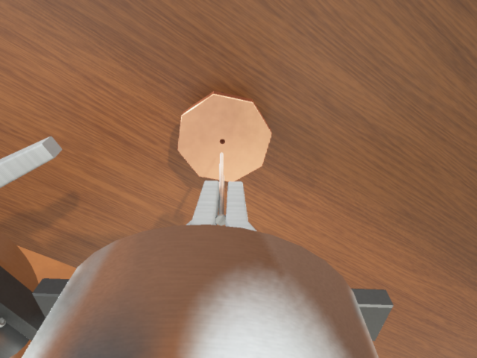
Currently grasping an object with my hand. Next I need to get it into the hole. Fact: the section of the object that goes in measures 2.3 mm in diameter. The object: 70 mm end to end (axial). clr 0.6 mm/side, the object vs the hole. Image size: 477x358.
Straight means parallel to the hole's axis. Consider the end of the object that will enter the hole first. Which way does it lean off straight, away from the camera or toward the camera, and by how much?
Away from the camera, 2°
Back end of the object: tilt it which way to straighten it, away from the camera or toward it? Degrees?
Away from the camera, 2°
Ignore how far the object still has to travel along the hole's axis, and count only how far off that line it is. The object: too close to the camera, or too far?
Too far
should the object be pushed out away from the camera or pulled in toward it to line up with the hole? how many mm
pulled in toward the camera, 4.1 mm
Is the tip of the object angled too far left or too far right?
Too far left
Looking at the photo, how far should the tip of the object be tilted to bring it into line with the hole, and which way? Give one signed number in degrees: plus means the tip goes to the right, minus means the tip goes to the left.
2°
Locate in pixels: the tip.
(221, 152)
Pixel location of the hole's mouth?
(222, 141)
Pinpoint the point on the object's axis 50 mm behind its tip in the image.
(221, 194)
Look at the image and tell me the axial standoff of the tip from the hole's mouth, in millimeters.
7.7 mm
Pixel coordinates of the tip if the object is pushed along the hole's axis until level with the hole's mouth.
(222, 147)
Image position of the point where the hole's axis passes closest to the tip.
(221, 146)
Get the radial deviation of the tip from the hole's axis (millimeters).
4.1 mm
